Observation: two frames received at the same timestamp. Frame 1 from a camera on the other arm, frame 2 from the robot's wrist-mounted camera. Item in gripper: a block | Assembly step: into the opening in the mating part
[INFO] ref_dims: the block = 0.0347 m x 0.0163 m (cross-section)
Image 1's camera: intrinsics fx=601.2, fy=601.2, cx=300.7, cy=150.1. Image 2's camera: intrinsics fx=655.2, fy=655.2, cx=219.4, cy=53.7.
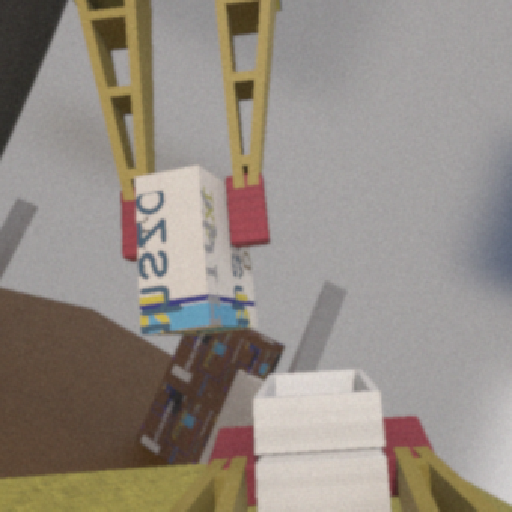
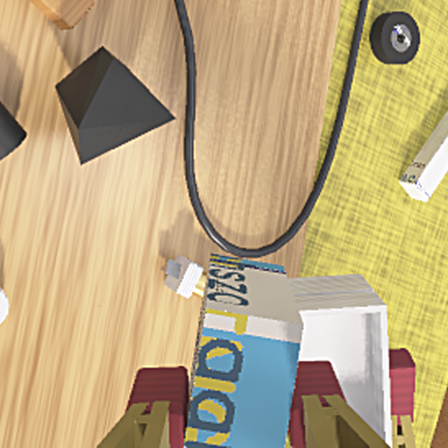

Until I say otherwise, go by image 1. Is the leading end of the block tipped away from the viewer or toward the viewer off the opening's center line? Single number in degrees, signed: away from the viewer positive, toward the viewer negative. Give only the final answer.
-4
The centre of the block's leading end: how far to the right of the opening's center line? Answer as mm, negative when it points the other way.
-24.5
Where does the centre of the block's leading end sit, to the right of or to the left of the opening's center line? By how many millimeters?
24.5 mm left
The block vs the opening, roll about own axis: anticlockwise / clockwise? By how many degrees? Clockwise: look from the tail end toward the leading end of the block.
12 deg clockwise
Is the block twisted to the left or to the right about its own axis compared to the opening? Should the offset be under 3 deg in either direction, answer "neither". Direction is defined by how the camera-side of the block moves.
Left
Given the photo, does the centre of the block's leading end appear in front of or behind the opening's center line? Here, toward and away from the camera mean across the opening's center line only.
Behind
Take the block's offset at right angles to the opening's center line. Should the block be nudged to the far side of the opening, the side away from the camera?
No
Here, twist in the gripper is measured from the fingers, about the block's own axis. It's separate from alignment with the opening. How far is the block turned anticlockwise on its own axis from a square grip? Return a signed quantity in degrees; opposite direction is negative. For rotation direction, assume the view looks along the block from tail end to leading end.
-12
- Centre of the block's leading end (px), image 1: [204, 330]
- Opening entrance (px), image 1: [315, 381]
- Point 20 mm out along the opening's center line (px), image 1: [309, 283]
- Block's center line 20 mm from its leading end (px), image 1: [199, 249]
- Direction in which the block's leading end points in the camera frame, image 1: [0.12, 0.94, -0.32]
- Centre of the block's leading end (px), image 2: [233, 339]
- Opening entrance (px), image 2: [343, 393]
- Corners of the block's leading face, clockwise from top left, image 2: [210, 253], [283, 265], [257, 426], [183, 413]
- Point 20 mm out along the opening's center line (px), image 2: [368, 443]
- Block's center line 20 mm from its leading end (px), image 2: [235, 379]
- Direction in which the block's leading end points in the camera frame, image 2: [0.00, 0.06, 1.00]
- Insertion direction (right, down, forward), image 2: [-0.06, 0.00, 1.00]
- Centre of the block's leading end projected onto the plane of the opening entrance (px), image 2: [229, 318]
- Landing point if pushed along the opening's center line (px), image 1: [205, 378]
